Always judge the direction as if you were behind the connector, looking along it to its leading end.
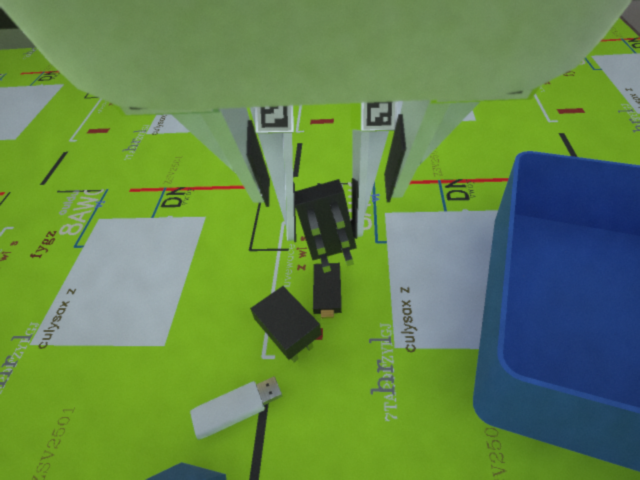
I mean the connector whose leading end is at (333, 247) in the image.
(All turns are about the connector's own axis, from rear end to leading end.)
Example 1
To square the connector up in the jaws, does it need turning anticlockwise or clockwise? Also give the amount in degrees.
15 deg anticlockwise
